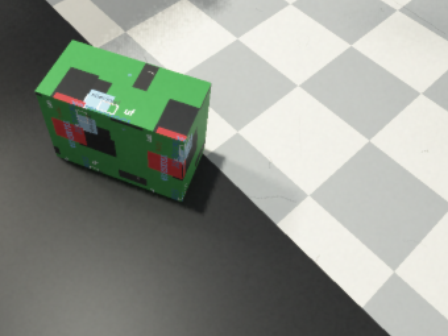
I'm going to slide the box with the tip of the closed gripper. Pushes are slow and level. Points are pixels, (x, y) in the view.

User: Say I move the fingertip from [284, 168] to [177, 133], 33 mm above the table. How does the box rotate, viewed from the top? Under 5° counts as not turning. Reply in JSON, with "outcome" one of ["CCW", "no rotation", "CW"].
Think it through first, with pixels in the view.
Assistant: In the view, it goes mostly left.
The center of mass is at [128, 122]. Projected to the push's height, it's at [127, 118].
The push's line passes through the center of mass.
Pushing left, through the center of mass, slides it with almost no turn.
Answer: {"outcome": "no rotation"}
